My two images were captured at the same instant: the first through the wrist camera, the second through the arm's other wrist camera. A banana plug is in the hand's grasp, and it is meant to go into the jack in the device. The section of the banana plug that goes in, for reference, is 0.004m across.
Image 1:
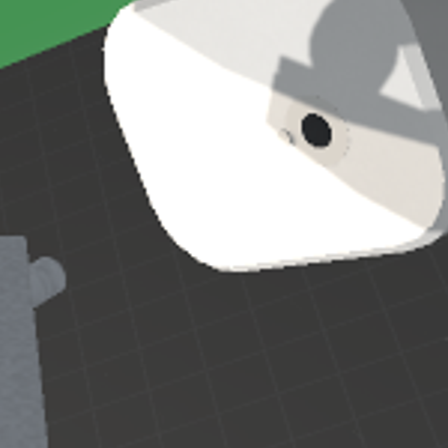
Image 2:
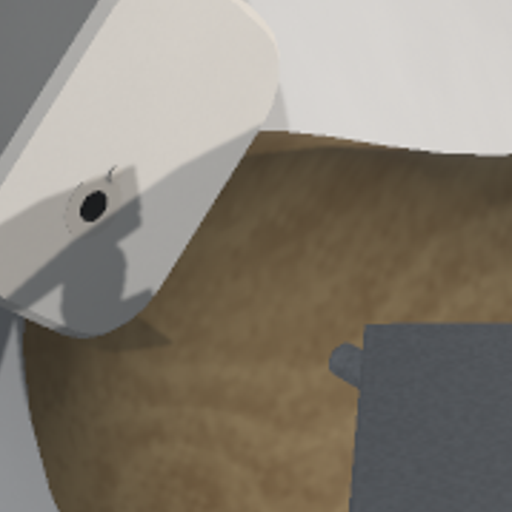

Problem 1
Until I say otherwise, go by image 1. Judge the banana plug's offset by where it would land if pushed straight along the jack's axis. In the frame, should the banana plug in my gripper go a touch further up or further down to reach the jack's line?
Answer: down
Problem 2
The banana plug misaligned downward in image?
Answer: No
